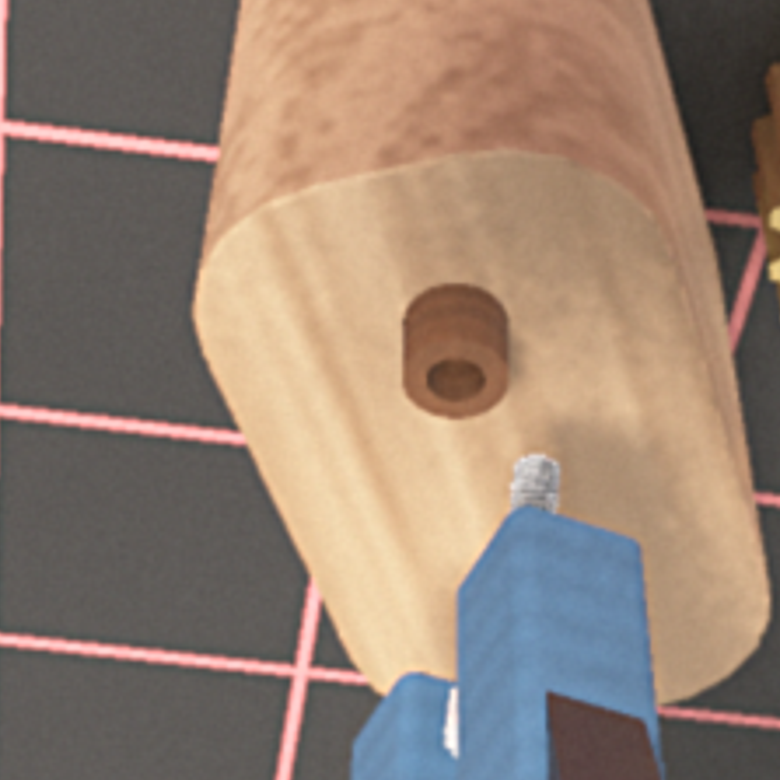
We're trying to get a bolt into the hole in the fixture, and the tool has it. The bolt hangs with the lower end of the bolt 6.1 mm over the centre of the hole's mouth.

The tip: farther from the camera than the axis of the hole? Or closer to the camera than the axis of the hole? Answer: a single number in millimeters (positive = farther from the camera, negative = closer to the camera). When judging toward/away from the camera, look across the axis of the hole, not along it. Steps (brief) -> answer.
Tip at (537, 468), hole at (455, 380)
Gap along the axis ≈ 6.1 mm
Pushed straight in, it lands at (534, 401)
Its miss has a component of 22.5 px farther from the camera
Scale that way ≈ 11.12 px/mm
Offset = 22.5 / 11.12 = 2.0 mm
So: 2.0
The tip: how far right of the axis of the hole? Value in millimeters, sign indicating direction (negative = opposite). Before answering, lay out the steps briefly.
Tip at (537, 468), hole at (455, 380)
Gap along the axis ≈ 6.1 mm
Pushed straight in, it lands at (534, 401)
Its miss has a component of 78.6 px right
Scale that way ≈ 15.25 px/mm
Offset = 78.6 / 15.25 = 5.2 mm
So: 5.2
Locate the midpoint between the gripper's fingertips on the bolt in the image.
(490, 647)
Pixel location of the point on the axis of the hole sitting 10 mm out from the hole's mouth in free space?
(455, 491)
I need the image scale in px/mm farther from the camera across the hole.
11.2
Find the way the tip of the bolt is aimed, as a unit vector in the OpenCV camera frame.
[0.14, -0.72, 0.68]
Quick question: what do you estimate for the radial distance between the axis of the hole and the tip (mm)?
5.5
